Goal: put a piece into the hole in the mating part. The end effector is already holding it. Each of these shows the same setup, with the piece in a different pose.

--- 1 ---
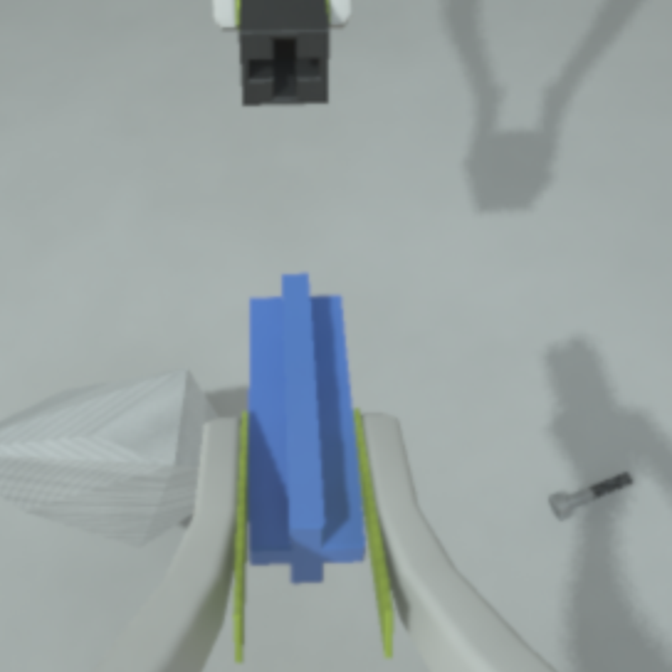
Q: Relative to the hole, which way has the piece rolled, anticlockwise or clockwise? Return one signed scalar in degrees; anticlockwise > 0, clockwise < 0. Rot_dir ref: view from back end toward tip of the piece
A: 0
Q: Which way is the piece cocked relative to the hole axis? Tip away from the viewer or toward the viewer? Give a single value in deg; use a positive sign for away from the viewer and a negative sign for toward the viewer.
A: 0
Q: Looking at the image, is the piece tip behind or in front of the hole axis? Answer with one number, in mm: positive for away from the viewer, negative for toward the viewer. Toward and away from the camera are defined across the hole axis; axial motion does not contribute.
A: 0.0
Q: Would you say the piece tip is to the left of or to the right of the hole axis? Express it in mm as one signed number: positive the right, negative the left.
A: 0.0
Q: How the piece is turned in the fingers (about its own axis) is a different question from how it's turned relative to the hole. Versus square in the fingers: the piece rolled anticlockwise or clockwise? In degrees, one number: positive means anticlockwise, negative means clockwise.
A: 0
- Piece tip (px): (295, 303)
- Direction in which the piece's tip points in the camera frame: [-0.02, -0.65, 0.76]

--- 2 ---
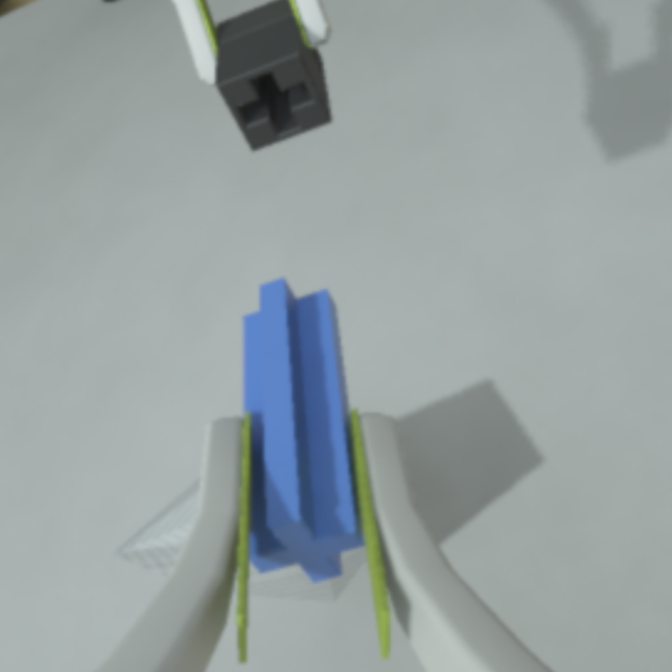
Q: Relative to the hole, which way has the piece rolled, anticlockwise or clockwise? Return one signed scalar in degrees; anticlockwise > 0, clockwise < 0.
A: 0
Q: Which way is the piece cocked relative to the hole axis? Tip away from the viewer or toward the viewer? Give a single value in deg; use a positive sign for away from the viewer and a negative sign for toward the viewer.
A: 0
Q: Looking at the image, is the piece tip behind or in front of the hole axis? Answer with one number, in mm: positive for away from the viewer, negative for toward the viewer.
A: -0.3
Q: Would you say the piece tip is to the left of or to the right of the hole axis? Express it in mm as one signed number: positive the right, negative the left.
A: -0.1
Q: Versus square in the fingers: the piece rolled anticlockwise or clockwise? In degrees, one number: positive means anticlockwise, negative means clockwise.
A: 22
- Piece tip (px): (289, 309)
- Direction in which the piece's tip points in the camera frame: [-0.04, -0.61, 0.79]

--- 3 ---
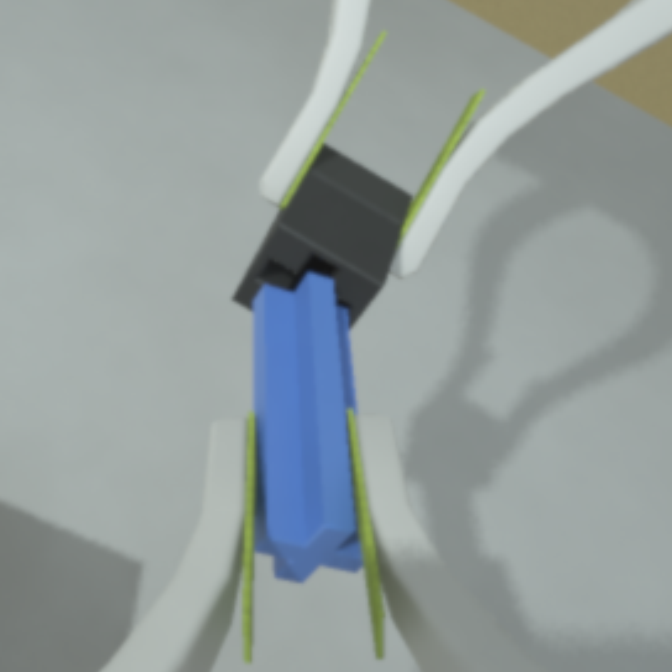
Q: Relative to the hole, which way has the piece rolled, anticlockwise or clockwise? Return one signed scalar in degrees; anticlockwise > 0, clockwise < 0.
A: 0
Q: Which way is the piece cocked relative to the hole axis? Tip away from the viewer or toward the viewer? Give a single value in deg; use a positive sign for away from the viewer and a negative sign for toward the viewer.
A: -4
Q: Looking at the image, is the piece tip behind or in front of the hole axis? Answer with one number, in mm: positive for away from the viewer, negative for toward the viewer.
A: 0.0
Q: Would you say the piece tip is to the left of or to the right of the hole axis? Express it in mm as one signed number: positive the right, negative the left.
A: 0.0
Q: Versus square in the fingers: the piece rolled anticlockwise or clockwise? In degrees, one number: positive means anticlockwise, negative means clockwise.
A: -26
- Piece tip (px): (300, 303)
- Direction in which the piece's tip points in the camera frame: [-0.02, -0.65, 0.76]

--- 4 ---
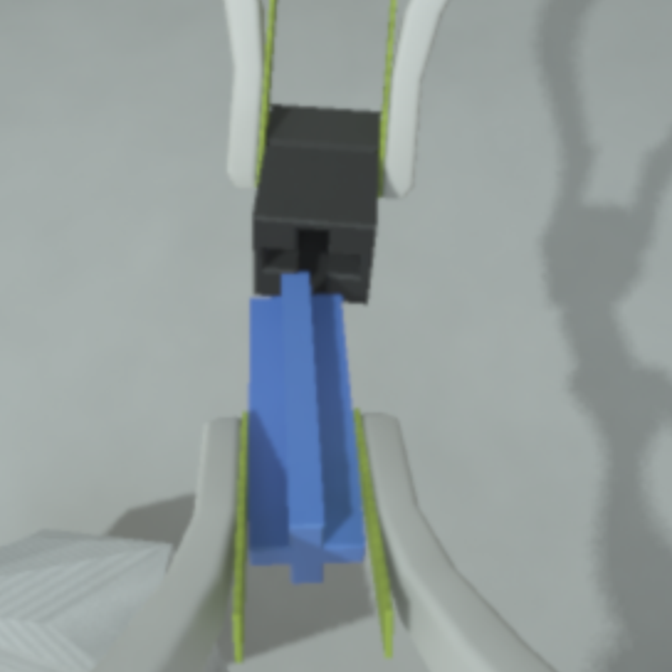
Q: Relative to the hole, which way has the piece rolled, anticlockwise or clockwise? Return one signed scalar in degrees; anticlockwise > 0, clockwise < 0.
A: 2
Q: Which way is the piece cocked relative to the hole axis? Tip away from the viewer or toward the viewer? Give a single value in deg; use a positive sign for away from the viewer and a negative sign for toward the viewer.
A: 4
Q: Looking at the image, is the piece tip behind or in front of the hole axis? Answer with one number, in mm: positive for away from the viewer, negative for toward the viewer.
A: 4.0
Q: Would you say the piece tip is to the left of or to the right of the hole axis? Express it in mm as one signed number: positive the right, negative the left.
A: -1.8
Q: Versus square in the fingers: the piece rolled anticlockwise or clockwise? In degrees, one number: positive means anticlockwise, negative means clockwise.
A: 0
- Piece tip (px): (295, 303)
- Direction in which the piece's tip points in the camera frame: [-0.02, -0.65, 0.76]

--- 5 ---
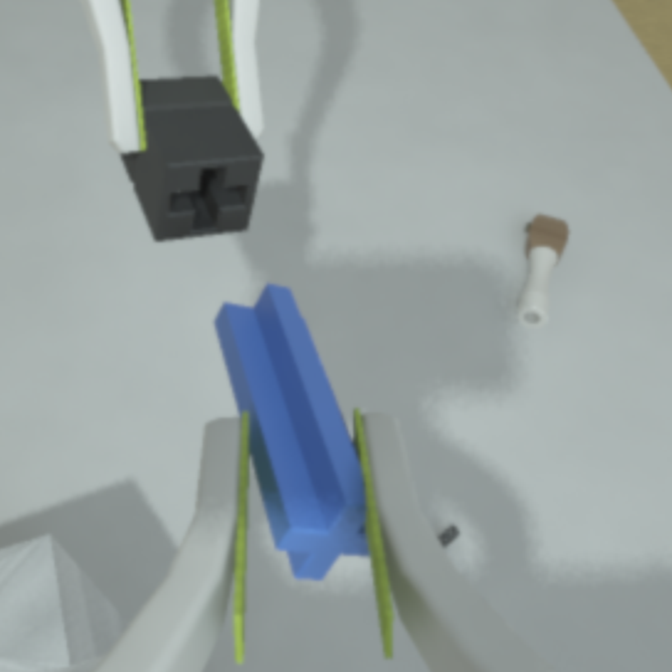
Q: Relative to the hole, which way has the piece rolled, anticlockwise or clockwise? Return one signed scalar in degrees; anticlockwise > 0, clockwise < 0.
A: -17
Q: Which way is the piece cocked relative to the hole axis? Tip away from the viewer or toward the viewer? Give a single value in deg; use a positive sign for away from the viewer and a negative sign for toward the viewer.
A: 10
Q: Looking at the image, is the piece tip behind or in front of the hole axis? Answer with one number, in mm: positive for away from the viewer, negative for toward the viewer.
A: -4.1
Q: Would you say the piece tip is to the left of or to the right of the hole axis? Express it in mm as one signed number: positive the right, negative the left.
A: -1.1
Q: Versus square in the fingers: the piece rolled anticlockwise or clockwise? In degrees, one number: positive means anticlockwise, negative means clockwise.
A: -27
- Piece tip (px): (258, 318)
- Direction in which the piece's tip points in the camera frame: [-0.24, -0.54, 0.80]

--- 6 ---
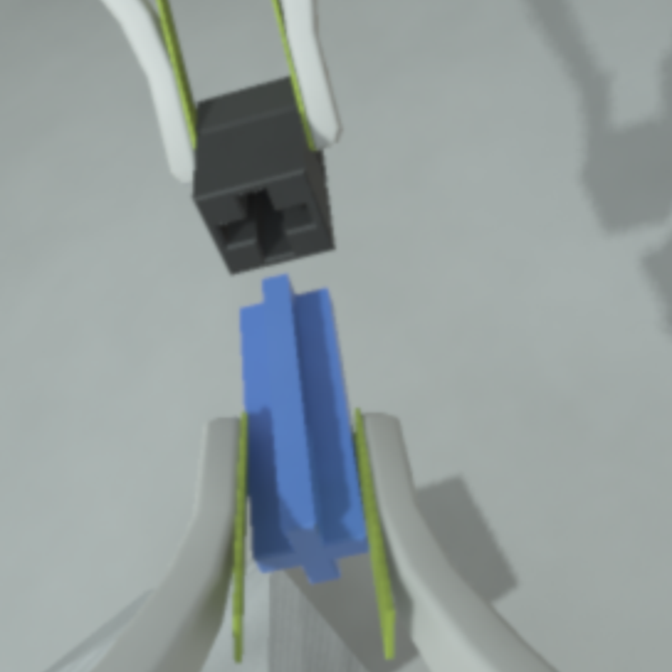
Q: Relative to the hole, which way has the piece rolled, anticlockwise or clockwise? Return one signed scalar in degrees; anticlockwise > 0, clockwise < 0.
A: -2
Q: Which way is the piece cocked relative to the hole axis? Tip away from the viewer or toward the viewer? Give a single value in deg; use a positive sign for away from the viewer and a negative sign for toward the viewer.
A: 0
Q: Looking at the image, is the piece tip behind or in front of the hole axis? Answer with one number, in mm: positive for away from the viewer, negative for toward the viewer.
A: 4.2
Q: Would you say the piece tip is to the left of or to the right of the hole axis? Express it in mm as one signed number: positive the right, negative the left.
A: 2.4
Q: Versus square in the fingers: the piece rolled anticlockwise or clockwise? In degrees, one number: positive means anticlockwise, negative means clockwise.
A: 14
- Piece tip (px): (286, 304)
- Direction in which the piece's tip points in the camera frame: [-0.07, -0.64, 0.76]

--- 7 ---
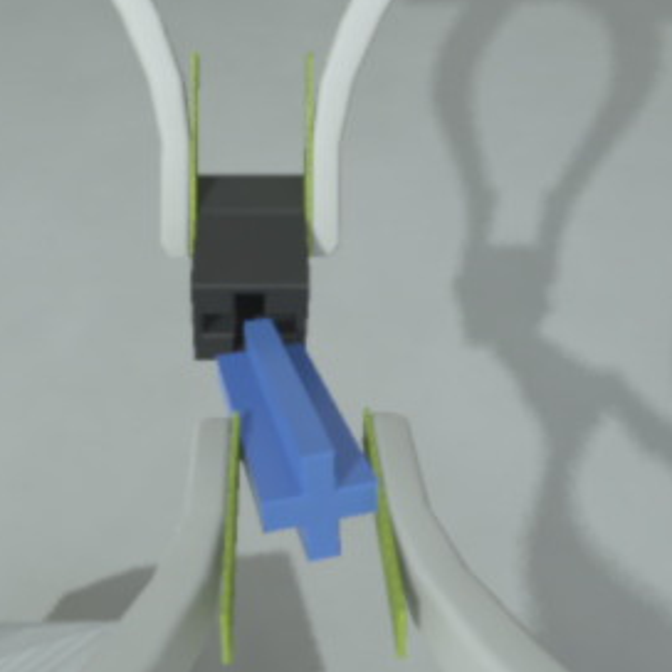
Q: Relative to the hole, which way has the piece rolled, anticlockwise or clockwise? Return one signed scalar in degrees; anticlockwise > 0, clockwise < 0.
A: 3
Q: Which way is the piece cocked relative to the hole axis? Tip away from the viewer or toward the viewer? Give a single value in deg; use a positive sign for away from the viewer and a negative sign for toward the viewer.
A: 26
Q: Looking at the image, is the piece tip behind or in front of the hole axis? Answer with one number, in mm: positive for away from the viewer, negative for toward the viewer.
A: 2.8
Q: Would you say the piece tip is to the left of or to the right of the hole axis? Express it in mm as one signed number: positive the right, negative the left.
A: 1.5
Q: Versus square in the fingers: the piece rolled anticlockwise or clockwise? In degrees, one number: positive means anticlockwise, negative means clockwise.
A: 3
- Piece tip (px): (259, 360)
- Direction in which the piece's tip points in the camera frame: [-0.20, -0.24, 0.95]

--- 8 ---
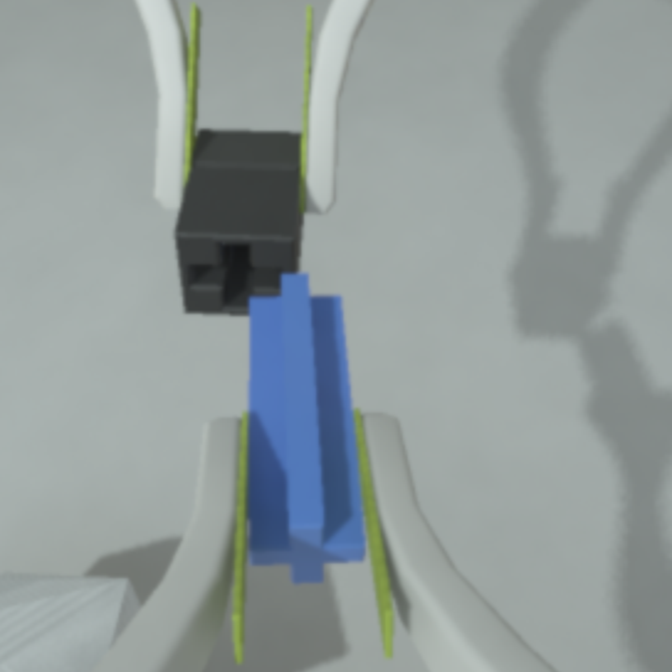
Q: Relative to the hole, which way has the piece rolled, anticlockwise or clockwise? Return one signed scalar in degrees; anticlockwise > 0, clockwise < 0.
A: 0
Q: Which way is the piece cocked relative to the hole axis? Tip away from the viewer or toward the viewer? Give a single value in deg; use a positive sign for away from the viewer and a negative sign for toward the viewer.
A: 1
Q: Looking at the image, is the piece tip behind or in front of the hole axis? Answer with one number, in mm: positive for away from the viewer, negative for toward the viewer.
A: -1.1
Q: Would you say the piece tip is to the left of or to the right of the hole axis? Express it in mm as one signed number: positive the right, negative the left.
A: 9.0
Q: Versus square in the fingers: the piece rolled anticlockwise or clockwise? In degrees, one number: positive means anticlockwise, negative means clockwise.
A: 0
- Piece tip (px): (295, 303)
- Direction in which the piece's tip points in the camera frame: [-0.02, -0.65, 0.76]
